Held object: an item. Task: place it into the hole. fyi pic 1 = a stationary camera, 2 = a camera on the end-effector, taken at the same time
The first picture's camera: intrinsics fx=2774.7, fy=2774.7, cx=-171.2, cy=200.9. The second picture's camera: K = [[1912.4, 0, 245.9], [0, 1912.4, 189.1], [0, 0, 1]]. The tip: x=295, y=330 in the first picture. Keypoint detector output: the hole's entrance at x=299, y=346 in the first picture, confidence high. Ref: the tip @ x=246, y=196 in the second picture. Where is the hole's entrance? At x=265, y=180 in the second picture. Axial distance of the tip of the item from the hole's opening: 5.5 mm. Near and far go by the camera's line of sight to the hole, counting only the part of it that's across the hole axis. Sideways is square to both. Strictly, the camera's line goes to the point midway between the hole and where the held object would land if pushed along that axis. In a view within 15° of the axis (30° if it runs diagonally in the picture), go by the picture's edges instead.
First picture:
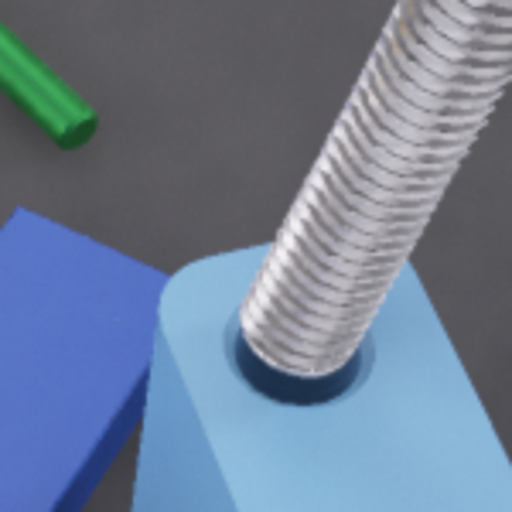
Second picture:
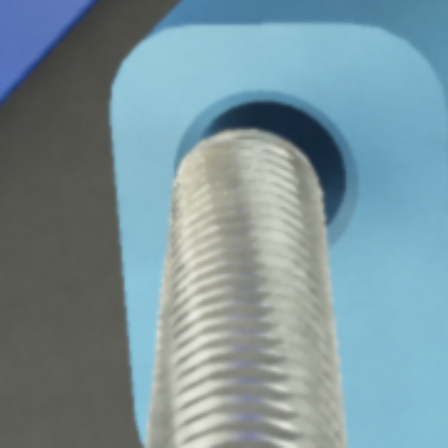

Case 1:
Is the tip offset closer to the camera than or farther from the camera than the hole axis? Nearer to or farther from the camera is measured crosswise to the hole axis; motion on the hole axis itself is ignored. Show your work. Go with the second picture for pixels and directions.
The second picture: tip at x=246, y=196, hole at x=265, y=180
The first picture: tip at x=295, y=330, hole at x=299, y=346
Let g be the gap along the axis, d the offset away from the second picture's camera, and s the offset to the right in the second picture
s ≈ -1.1 mm
In the second picture it looks 3.1 mm out along the axis: 0.38 g + 0.93 d + 0.01 s = 3.1
In the first picture it looks 2.4 mm out along the axis: 0.59 g - 0.81 d - 0.03 s = 2.4
Solving: g = 5.5 mm, d = 1.1 mm
Answer: farther
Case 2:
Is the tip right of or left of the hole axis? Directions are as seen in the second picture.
left
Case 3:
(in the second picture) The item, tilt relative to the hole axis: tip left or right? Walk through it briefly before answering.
Tip at x=246, y=196
50 mm back along its center line: x=246, y=368
If it were straight, that would be at x=152, y=351
The difference has a component of 88.9 px right
At about 9.38 px/mm, that's 88.9 / 9.38 = 9.5 mm
Its tail end leans asin(9.5 / 50) = 11° that way, so its tip points left
Answer: left
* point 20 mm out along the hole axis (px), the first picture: x=313, y=274
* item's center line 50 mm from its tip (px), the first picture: x=399, y=139
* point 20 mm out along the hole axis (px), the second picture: x=234, y=233
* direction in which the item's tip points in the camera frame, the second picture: [0.00, -0.36, 0.93]
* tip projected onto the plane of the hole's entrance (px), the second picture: x=254, y=183
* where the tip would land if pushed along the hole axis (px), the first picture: x=291, y=349
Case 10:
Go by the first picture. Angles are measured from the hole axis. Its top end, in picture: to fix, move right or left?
left
